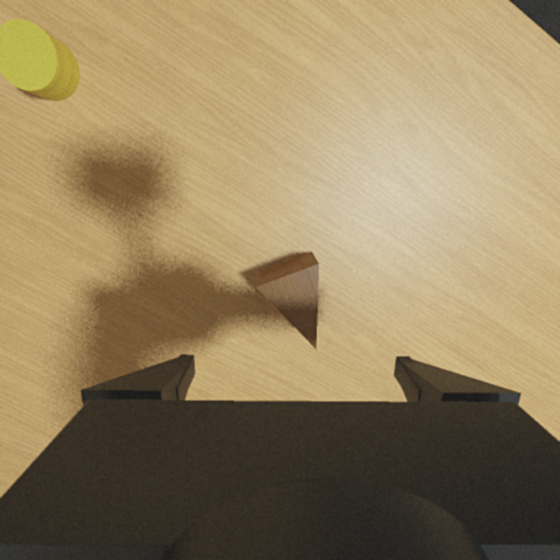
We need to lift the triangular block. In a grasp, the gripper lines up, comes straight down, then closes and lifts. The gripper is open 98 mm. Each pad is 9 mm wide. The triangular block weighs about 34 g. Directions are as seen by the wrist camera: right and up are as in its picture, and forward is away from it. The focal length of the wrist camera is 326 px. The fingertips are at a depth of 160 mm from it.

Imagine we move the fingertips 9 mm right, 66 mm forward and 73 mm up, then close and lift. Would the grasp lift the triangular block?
No

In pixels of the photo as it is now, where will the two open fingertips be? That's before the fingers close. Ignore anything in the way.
[232, 234] and [373, 236]
